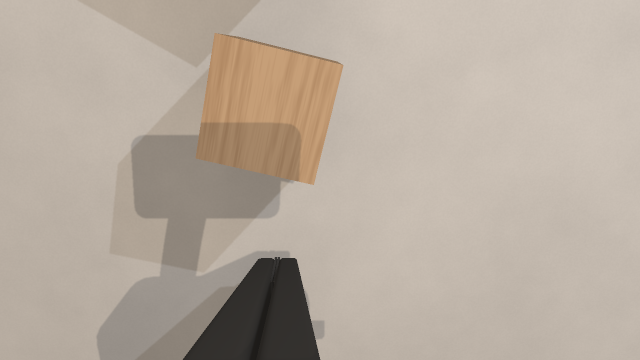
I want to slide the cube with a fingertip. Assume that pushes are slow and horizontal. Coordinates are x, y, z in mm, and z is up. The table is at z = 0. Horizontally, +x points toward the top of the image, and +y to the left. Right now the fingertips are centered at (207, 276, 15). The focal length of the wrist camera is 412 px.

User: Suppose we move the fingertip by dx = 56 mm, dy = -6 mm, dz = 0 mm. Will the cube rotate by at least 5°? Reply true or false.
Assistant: true

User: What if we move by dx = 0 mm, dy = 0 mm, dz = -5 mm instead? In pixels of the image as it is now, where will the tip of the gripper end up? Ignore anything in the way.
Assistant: (279, 268)

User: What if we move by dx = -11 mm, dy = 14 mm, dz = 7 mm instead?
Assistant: (240, 308)

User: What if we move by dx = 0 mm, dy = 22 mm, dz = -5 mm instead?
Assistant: (226, 267)

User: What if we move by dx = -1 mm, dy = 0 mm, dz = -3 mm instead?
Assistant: (278, 273)

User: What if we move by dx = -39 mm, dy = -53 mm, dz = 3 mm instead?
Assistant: (406, 358)

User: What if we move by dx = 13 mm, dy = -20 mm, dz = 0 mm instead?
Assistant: (327, 244)
